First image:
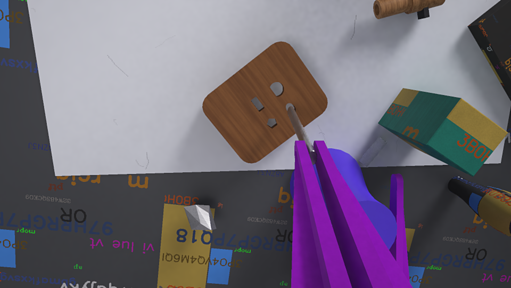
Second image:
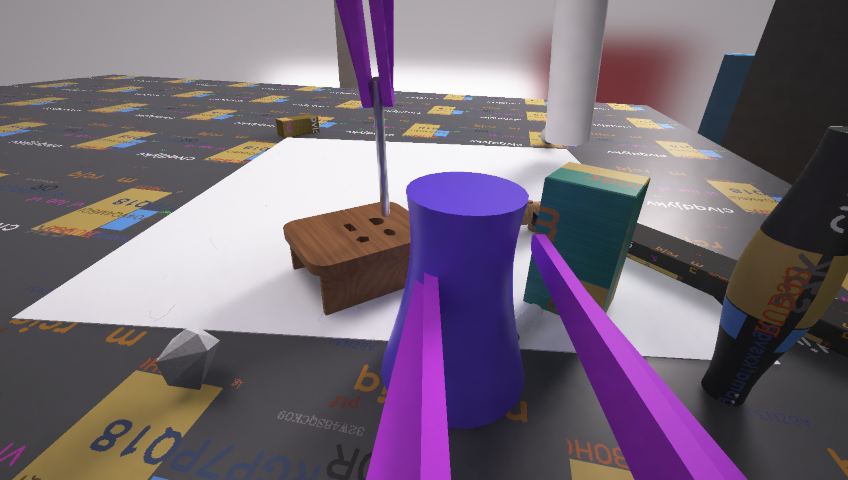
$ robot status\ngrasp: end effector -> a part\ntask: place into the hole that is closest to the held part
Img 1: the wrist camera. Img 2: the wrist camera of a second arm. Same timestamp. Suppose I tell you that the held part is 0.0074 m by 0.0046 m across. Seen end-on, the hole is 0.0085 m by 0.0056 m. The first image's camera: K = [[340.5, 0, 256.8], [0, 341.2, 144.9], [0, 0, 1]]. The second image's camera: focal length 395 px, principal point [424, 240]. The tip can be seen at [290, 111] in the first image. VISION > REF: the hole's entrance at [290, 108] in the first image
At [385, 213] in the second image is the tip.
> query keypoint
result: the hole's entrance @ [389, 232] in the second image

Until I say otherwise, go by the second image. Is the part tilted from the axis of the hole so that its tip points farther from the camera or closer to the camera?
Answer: Farther

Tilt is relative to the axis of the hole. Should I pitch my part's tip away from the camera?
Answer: No.

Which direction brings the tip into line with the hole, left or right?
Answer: Right

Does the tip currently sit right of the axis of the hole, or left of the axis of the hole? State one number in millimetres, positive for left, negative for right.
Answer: 1.9

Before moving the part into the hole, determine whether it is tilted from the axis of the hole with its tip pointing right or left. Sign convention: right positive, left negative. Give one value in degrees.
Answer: 2

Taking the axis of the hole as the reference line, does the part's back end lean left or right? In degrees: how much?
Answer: 2 degrees left

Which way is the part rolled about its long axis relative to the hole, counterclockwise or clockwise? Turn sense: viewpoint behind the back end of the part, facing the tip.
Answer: Clockwise

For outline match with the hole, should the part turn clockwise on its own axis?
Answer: No
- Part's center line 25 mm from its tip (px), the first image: [297, 125]
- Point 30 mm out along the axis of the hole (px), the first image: [299, 116]
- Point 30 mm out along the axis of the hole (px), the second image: [388, 179]
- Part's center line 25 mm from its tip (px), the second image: [382, 170]
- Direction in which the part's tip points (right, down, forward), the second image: [0.00, 0.80, 0.60]
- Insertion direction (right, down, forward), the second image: [-0.03, 0.88, 0.47]
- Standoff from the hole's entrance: 11.0 mm
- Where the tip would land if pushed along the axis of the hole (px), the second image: [385, 232]
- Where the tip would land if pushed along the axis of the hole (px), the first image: [288, 109]

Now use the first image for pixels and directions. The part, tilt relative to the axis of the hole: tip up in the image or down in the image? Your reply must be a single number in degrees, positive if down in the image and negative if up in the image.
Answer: -9

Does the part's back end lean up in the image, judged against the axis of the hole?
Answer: No

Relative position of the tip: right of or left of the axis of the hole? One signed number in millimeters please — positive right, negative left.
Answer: -1.9

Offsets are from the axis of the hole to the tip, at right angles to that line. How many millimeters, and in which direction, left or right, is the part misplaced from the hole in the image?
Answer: 1.9 mm, left
